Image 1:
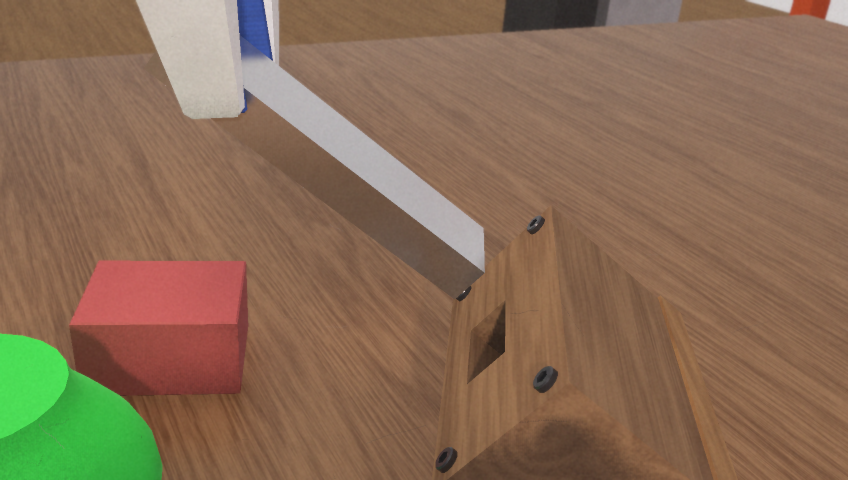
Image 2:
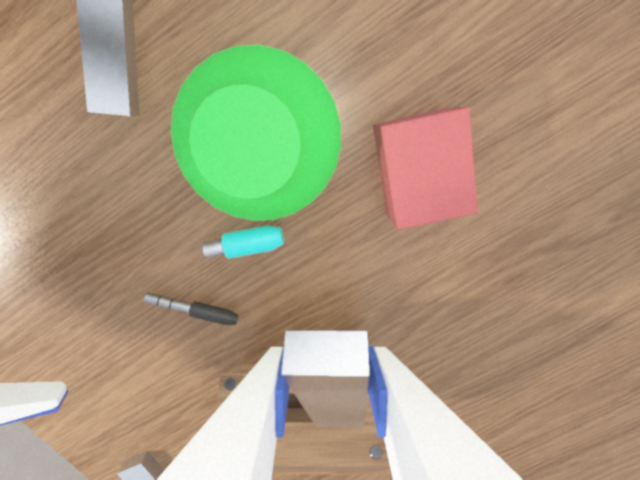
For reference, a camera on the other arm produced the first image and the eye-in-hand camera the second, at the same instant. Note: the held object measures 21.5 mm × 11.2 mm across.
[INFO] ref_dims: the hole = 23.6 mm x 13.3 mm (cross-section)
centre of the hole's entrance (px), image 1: x=486, y=340
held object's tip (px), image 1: x=469, y=262
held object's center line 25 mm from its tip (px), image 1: x=397, y=207
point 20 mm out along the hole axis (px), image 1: x=426, y=292
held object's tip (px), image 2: x=340, y=414
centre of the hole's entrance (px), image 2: x=299, y=407
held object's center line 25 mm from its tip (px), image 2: x=337, y=403
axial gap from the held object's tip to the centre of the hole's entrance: 11.5 mm
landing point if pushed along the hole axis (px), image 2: x=338, y=418
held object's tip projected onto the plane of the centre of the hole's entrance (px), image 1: x=501, y=288
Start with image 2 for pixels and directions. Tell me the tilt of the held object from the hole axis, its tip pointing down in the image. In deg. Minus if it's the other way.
0
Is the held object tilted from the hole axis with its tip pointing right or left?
right
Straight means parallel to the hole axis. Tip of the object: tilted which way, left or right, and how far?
5° to the right
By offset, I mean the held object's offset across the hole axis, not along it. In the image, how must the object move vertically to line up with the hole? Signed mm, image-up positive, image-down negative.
+4.9 mm
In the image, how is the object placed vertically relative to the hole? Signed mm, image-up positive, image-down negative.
-4.9 mm
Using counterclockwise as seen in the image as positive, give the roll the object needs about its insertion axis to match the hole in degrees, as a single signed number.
2
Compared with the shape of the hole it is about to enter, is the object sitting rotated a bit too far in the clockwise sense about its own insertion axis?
Yes
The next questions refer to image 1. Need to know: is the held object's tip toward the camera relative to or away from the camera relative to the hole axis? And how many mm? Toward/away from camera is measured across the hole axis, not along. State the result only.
away, 15.5 mm
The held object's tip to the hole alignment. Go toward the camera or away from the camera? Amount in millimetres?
toward, 15.5 mm
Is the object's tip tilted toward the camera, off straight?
No.
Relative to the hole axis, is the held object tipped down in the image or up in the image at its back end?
down
